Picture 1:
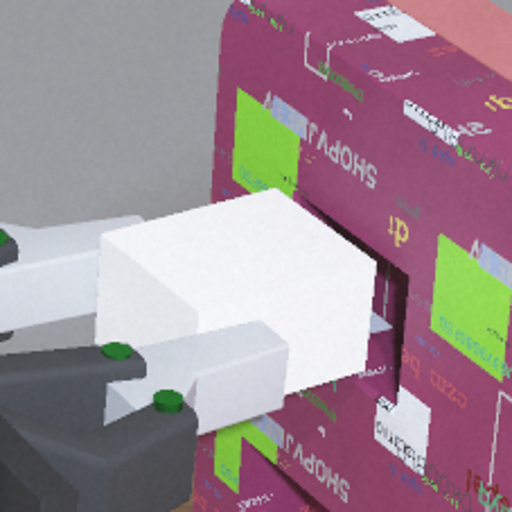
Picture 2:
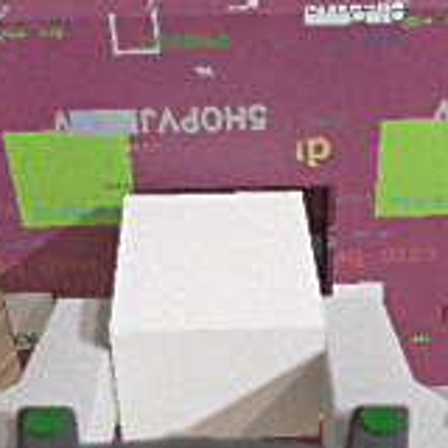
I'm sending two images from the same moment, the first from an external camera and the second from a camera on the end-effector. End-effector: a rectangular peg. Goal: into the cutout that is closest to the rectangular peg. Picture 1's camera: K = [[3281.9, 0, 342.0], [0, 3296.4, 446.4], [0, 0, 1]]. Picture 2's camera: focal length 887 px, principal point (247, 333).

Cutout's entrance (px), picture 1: (344, 302)
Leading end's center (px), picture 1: (319, 278)
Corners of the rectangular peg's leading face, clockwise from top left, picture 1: (275, 187), (376, 262), (364, 370), (266, 293)
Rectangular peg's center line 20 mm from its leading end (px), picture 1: (219, 307)
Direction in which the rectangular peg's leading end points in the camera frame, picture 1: [0.80, -0.26, 0.54]
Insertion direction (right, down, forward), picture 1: [0.83, -0.23, 0.51]
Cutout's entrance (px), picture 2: (235, 254)
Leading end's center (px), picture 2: (214, 247)
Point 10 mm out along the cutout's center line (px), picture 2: (235, 289)
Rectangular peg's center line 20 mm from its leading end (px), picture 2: (217, 322)
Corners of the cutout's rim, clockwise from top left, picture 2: (134, 196), (330, 190), (326, 308), (149, 313)
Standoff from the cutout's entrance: 2.9 mm
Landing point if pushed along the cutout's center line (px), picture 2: (215, 237)
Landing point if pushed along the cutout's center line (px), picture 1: (334, 274)
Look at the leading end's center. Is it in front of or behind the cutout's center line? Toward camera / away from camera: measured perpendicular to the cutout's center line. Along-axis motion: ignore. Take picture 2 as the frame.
In front
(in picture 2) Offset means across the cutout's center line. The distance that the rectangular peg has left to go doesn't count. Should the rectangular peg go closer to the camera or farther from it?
Farther
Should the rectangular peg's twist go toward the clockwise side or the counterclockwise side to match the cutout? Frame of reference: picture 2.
counterclockwise
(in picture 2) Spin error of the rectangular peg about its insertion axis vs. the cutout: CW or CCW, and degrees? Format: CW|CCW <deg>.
CW 2
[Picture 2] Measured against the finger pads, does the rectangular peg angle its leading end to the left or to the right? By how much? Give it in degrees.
Left, 2°
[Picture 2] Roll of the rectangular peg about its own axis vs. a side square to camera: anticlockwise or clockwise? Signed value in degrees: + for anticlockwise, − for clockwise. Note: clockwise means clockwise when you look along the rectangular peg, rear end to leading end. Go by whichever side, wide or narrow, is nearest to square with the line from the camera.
0
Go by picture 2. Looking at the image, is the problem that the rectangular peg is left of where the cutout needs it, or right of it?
It's left of it.
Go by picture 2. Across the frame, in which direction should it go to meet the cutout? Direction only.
right
